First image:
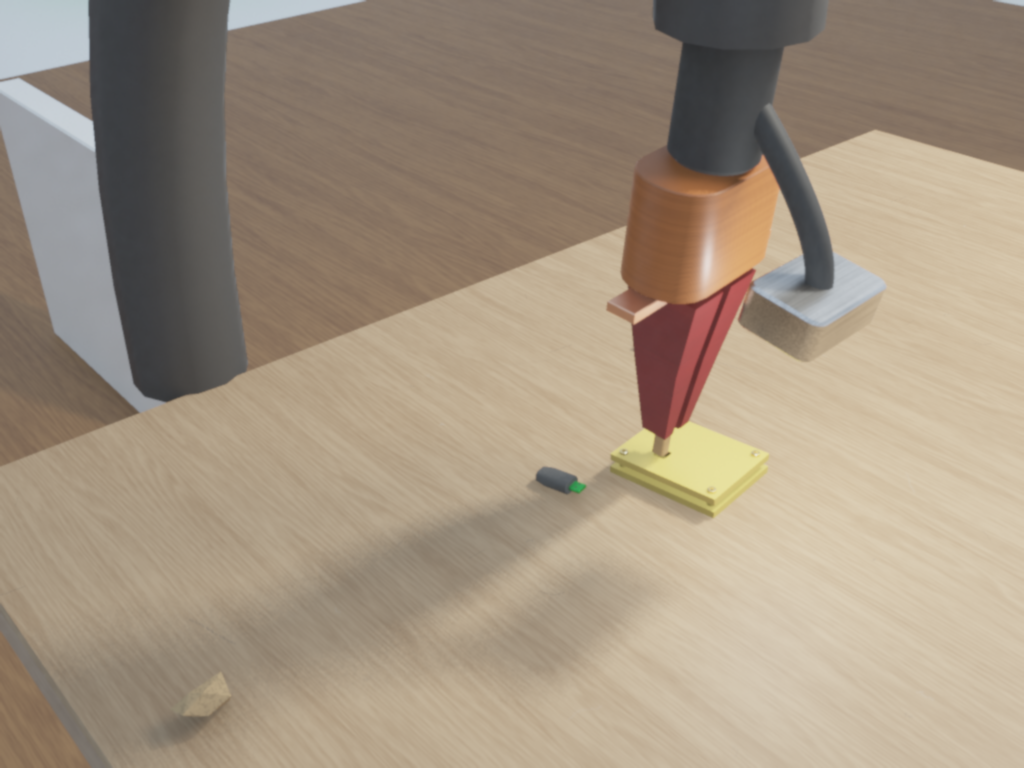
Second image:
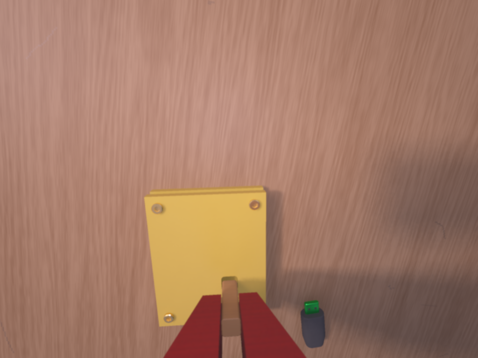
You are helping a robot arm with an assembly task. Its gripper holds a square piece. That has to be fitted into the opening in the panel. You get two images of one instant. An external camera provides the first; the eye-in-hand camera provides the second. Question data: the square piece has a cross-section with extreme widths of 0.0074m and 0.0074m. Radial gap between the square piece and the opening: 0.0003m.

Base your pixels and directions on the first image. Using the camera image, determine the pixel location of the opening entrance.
(662, 453)

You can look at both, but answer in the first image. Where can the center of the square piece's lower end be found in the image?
(660, 451)

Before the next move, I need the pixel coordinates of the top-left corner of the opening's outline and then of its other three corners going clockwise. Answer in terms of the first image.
(652, 454), (660, 448), (672, 452), (663, 459)

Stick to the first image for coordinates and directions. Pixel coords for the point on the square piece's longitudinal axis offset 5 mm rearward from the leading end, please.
(661, 444)

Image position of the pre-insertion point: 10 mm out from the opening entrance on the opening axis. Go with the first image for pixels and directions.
(662, 438)

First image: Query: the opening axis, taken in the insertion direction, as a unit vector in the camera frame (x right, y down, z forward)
[0.04, 0.86, 0.51]

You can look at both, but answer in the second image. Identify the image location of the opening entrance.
(229, 283)

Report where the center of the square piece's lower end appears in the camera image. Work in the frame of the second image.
(229, 287)

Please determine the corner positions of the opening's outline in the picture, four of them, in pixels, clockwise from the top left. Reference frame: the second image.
(221, 277), (237, 276), (237, 290), (222, 291)

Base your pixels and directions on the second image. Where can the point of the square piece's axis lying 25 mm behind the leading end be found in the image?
(230, 320)

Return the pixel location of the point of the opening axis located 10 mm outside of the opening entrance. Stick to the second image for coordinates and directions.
(230, 297)

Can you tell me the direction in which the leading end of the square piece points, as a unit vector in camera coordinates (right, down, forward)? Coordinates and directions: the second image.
[-0.06, -0.09, 0.99]

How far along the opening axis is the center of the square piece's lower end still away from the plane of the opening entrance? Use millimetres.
1 mm

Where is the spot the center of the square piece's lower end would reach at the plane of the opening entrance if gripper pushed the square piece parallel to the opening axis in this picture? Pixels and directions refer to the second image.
(229, 286)

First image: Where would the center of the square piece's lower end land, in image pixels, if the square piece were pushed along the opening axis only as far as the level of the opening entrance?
(660, 452)

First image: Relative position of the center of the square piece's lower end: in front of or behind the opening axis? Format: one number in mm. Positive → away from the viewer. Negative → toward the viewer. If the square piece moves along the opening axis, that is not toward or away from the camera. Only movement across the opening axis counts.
1

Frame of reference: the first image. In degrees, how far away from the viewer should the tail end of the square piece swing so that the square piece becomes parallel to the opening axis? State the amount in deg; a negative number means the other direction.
4.6

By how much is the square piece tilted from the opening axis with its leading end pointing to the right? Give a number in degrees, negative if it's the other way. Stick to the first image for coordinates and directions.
-6.4
